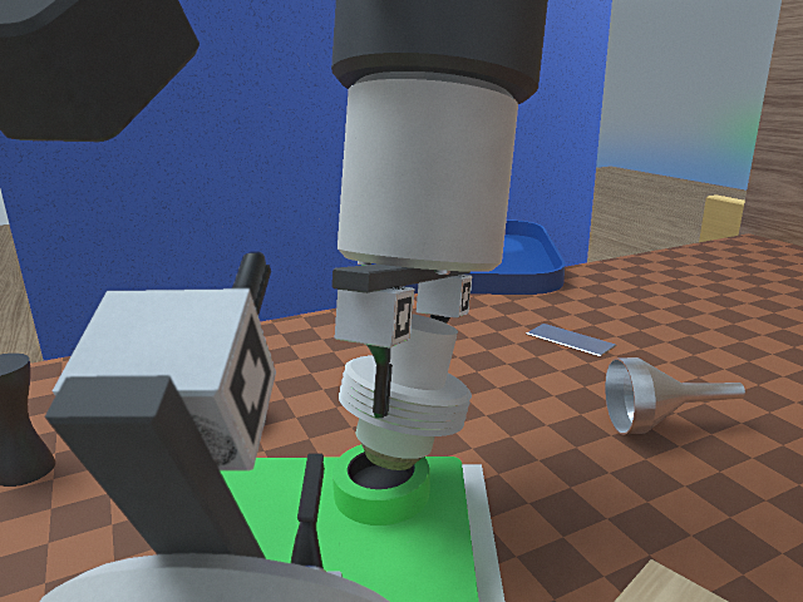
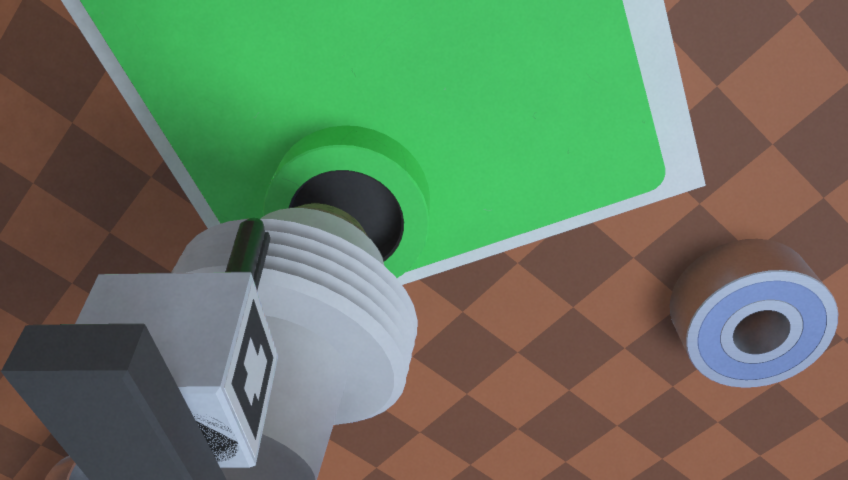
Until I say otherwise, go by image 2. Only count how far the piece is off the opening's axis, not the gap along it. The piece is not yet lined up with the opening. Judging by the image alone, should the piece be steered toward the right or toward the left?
Toward the right

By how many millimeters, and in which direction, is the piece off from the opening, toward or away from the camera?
1.2 mm away from the camera

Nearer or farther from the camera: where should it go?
nearer

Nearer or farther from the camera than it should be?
farther

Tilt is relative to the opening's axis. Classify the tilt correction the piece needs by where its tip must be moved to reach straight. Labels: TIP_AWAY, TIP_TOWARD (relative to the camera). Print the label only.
TIP_AWAY

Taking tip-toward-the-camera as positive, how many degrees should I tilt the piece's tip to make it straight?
-17 degrees

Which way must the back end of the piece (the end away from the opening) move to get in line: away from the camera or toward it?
Toward it

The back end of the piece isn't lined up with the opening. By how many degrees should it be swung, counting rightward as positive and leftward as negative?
+4°

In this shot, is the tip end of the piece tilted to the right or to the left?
It's tilted to the right.
